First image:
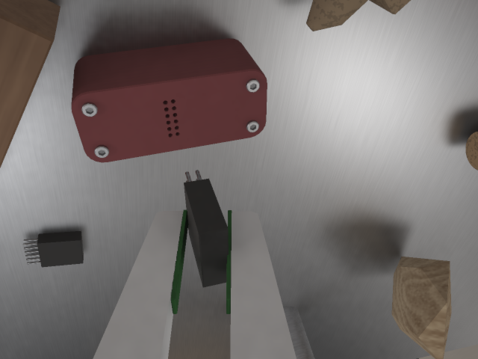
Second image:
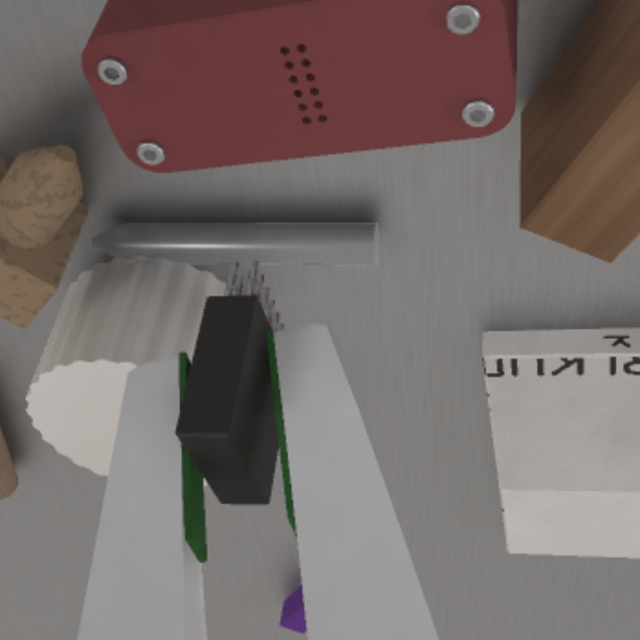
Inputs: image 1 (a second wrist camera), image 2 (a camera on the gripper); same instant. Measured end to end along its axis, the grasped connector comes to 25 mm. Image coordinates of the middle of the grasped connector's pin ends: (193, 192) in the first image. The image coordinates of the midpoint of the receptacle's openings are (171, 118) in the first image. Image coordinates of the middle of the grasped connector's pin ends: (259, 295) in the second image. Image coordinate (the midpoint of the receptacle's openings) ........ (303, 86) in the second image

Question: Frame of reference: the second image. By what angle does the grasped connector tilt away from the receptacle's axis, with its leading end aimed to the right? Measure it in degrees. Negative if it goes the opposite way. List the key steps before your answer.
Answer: Leading end at (259, 295)
20 mm back along its center line: (231, 436)
If it were straight, that would be at (227, 428)
The difference has a component of 5.1 px to the right
At about 8.89 px/mm, that's 5.1 / 8.89 = 0.6 mm
Its rear end leans asin(0.6 / 20) = 2° that way, so its leading end points to the left
=> -2
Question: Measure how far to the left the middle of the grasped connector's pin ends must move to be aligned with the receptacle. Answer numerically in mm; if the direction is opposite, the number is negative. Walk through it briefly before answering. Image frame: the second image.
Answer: Leading end at (259, 295), receptacle at (303, 86)
Gap along the axis ≈ 40.5 mm
Pushed straight in, it lands at (306, 95)
Its miss has a component of 4.1 px to the right
Scale that way ≈ 6.69 px/mm
Offset = 4.1 / 6.69 = 0.6 mm
=> +0.6
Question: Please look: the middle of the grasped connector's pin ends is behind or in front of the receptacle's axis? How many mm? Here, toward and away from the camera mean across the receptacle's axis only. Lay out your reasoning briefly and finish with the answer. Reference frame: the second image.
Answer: The second image: leading end at (259, 295), receptacle at (303, 86)
The first image: leading end at (193, 192), receptacle at (171, 118)
Let g be the gap along the axis, d the offset away from the second image's camera, and s the offset to the right in the second image
s ≈ 0.6 mm
In the second image it looks 25.9 mm out along the axis: 0.61 g + 0.79 d = 25.9
In the first image it looks 19.6 mm out along the axis: 0.52 g - 0.72 d - 0.46 s = 19.6
Solving: g = 40.4 mm, d = 1.6 mm
=> Behind, 1.6 mm
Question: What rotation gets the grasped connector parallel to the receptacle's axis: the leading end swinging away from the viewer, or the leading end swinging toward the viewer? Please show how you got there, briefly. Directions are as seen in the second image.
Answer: Leading end at (259, 295)
20 mm back along its center line: (231, 436)
If it were straight, that would be at (227, 428)
The difference has a component of 7.2 px away from the viewer
At about 4.82 px/mm, that's 7.2 / 4.82 = 1.5 mm
Its rear end leans asin(1.5 / 20) = 4° that way, so its leading end points toward the viewer
=> Away
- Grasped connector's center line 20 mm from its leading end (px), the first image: (210, 245)
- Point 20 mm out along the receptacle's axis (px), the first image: (181, 152)
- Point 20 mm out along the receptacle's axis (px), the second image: (282, 175)
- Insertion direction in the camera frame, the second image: [0.16, -0.76, 0.63]
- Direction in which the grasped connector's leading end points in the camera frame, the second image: [0.15, -0.81, 0.57]
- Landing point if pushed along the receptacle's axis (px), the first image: (171, 114)
